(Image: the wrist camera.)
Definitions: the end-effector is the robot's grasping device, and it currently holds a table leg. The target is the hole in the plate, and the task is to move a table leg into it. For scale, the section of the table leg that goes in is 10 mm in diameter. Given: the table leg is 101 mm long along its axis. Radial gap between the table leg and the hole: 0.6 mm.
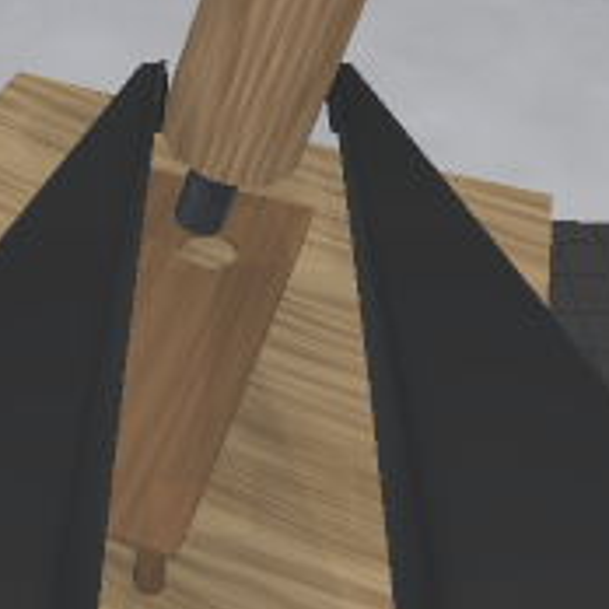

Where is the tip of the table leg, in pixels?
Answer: x=198, y=218
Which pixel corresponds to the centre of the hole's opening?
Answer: x=208, y=247
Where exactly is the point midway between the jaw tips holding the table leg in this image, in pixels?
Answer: x=246, y=75
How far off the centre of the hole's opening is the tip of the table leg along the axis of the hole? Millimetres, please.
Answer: 3.7 mm
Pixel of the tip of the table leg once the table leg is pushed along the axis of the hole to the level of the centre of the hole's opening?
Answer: x=197, y=233
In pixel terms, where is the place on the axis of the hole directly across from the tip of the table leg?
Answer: x=210, y=233
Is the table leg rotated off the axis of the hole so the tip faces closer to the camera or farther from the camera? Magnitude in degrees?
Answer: farther, 5°
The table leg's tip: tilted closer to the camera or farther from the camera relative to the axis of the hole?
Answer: farther
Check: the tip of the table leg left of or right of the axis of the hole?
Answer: left
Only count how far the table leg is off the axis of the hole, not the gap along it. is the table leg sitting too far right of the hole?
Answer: no
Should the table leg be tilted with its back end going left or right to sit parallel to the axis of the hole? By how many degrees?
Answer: left, 12°
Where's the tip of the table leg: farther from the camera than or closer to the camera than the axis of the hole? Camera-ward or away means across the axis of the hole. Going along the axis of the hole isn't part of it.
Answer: farther
